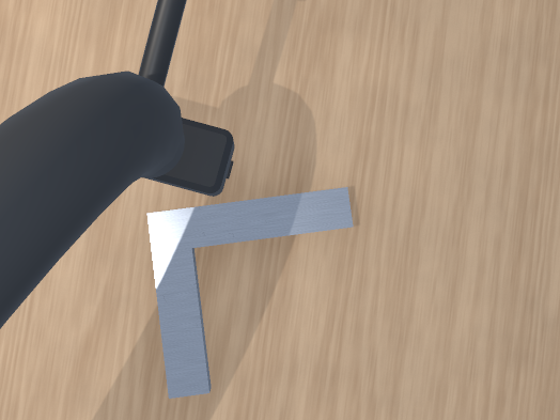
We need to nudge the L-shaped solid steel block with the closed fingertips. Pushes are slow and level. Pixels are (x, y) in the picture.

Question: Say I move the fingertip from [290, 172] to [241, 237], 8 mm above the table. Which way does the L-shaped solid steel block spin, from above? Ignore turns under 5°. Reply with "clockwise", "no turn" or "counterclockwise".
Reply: clockwise
